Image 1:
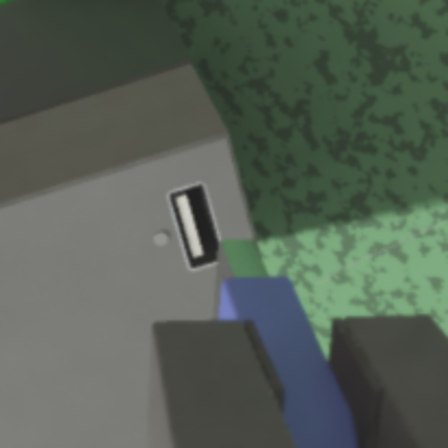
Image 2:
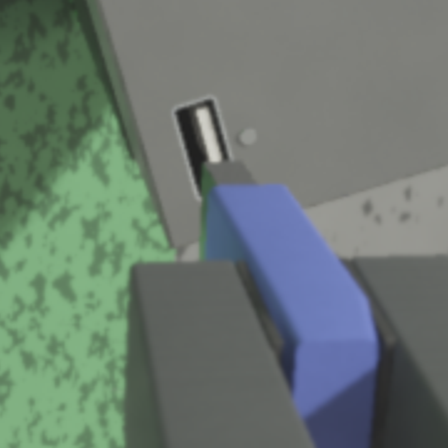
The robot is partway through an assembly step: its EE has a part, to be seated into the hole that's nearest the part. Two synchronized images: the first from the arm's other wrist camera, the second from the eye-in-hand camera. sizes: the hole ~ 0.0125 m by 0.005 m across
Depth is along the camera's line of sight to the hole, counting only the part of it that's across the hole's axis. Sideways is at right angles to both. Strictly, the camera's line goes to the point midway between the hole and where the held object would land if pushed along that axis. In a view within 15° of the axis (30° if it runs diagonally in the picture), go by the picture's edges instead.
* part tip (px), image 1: [232, 279]
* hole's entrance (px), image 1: [196, 227]
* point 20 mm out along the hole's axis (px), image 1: [223, 292]
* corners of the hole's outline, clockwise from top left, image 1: [168, 193], [202, 183], [224, 259], [190, 269]
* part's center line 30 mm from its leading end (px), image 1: [284, 417]
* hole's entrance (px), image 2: [205, 148]
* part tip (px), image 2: [220, 211]
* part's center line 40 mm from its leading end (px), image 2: [314, 374]
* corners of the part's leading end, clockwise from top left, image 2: [202, 160], [242, 159], [237, 260], [198, 261]
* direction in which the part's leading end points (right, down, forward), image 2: [-0.03, -0.33, 0.94]
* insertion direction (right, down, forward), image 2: [-0.03, -0.38, 0.92]
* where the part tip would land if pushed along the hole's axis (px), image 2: [192, 153]
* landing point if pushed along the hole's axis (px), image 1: [208, 223]
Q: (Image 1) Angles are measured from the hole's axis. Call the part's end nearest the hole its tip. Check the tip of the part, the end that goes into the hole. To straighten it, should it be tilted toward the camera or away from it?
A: Away from it
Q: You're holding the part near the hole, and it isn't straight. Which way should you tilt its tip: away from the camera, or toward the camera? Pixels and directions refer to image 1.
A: away
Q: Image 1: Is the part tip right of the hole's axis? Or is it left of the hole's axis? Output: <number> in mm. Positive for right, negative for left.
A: 1.7
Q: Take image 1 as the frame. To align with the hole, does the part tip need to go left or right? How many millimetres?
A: left, 1.7 mm
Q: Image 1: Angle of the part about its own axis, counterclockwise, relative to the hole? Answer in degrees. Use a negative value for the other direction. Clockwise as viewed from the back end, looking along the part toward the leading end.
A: -17
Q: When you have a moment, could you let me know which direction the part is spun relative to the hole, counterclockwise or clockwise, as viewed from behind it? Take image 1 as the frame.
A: Clockwise
